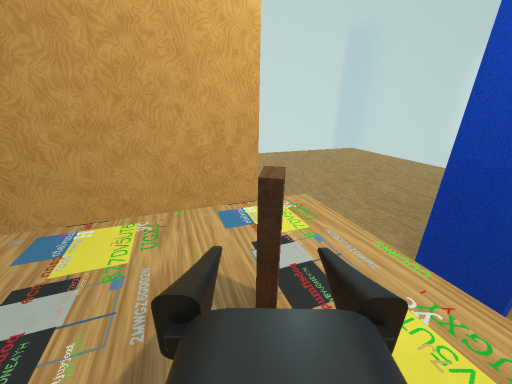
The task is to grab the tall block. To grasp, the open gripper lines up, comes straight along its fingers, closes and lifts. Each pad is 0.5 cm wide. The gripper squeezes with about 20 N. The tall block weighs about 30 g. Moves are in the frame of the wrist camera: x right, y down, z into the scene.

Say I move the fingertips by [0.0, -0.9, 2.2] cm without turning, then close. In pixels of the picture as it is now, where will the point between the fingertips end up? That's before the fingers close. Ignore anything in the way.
[268, 228]

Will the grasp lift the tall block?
Yes
